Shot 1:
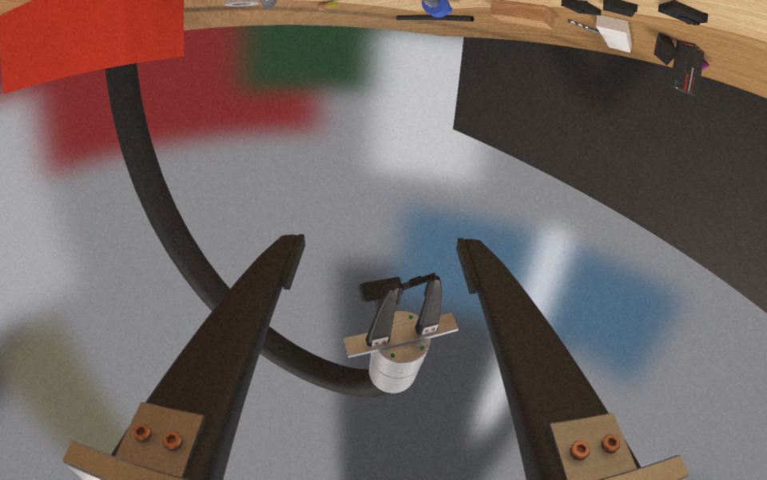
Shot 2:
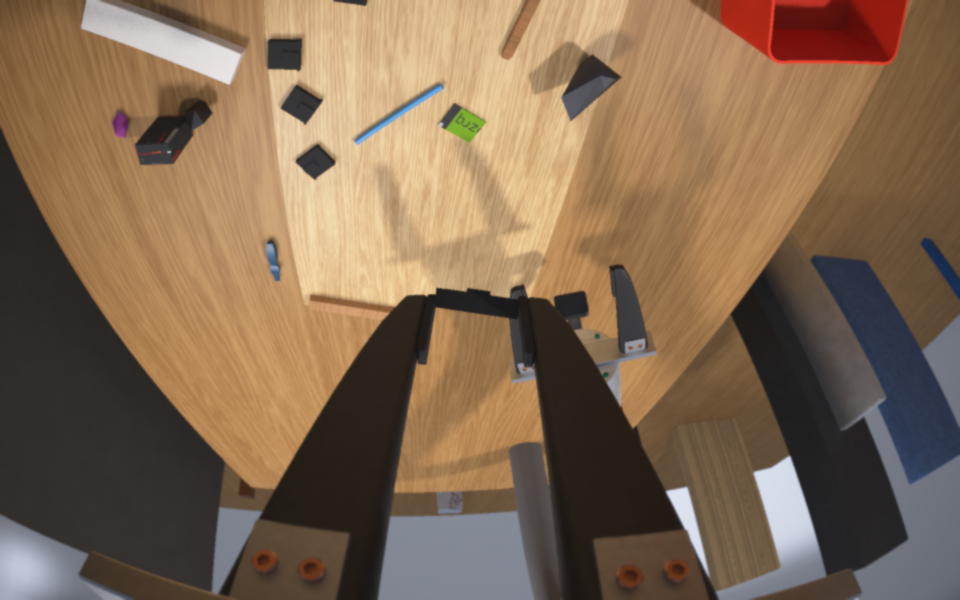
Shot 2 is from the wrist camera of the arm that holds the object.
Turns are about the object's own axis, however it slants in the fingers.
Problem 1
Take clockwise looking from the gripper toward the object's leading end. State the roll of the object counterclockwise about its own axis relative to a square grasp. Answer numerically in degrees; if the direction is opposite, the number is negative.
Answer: -7
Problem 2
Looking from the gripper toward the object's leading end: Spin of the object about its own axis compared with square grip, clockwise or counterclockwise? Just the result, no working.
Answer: clockwise
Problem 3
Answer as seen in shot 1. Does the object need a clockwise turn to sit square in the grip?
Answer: yes
